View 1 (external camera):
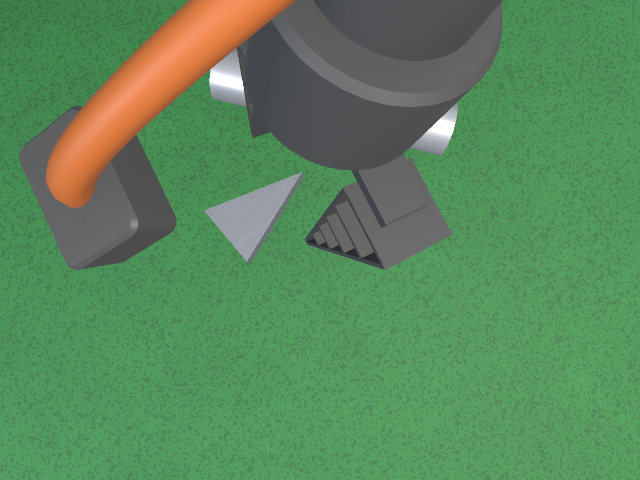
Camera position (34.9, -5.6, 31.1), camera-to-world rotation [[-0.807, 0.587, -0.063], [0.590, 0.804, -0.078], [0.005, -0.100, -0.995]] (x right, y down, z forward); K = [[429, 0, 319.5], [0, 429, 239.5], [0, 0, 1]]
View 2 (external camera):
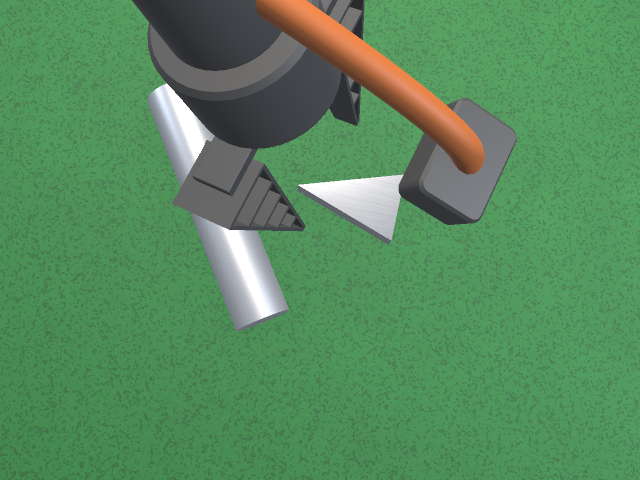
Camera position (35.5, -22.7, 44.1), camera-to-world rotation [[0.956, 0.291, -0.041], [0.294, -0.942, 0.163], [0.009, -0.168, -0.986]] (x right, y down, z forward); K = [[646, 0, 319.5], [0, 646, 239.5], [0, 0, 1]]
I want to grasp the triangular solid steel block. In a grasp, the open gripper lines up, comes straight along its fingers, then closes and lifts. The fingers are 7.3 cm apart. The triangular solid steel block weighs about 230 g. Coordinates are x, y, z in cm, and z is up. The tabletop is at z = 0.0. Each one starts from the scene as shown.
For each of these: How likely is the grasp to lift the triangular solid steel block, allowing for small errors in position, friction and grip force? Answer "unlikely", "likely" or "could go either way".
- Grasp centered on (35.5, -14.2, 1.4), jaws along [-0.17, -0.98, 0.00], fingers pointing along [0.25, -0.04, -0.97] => unlikely
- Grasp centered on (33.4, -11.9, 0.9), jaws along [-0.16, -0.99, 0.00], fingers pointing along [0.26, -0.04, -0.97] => likely
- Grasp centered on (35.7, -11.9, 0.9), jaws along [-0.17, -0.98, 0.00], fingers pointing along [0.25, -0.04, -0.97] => likely
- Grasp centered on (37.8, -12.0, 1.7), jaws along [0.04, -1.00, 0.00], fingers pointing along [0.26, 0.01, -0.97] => could go either way
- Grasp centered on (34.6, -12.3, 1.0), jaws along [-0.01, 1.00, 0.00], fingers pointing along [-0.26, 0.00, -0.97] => likely
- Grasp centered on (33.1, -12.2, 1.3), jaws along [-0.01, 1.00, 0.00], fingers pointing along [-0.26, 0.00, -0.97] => likely
